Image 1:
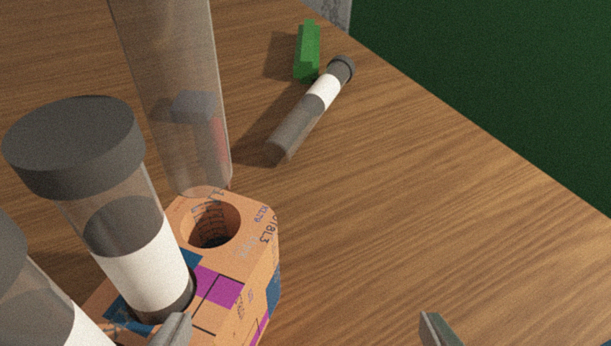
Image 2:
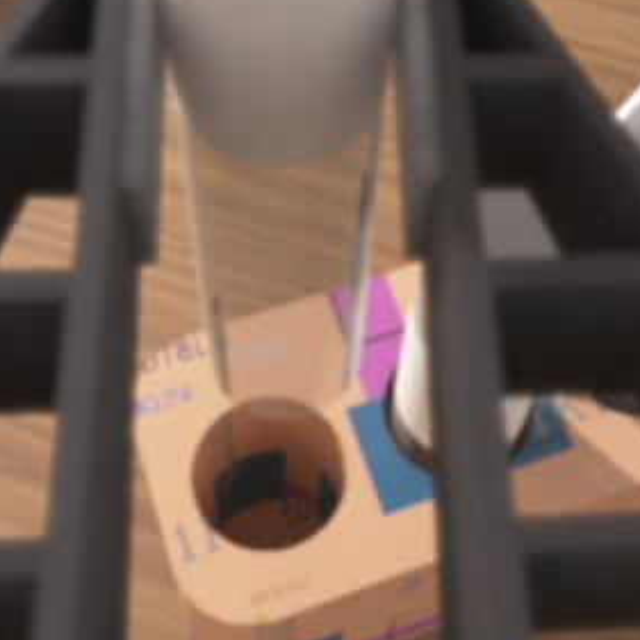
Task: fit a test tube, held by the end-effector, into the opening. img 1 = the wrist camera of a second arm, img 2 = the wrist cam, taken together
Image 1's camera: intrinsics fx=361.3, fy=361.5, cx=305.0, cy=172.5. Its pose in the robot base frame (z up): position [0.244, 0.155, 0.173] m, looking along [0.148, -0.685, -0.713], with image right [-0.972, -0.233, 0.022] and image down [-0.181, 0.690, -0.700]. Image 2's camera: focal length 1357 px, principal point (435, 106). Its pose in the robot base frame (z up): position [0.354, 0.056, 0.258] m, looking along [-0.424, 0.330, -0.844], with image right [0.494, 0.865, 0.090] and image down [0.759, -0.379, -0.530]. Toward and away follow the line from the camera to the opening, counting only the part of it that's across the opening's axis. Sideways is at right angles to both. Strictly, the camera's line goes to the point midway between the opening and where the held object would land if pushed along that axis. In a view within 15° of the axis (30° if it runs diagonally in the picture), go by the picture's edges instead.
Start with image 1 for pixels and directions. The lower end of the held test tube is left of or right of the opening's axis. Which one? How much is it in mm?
Right, 0.8 mm

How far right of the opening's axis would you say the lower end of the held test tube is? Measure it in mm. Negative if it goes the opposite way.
0.8

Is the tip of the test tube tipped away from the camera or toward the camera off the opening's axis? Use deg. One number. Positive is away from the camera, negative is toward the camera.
2

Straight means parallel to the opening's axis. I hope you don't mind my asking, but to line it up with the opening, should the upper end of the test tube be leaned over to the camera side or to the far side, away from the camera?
Far side

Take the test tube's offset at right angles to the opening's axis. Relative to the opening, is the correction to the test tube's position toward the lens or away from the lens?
Away from the lens

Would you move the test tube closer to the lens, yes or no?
No
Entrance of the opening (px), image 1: (211, 223)
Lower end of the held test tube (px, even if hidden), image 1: (200, 175)
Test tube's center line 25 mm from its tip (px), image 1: (185, 111)
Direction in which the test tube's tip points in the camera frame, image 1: [-0.05, 0.68, 0.73]
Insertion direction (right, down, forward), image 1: [-0.02, 0.70, 0.71]
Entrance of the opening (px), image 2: (269, 472)
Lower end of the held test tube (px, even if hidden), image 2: (284, 349)
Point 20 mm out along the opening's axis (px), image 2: (267, 427)
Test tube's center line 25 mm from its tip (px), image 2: (283, 260)
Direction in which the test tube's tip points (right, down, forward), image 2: [-0.09, 0.56, 0.82]
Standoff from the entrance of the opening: 32.5 mm
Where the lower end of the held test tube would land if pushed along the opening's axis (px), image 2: (285, 431)
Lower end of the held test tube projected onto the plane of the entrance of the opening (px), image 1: (216, 235)

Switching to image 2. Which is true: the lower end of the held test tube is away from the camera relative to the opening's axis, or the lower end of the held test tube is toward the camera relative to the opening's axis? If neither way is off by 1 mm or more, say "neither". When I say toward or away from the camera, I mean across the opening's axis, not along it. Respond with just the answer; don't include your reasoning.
Away

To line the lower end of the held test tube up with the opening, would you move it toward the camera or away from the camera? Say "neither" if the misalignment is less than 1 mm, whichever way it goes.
Toward
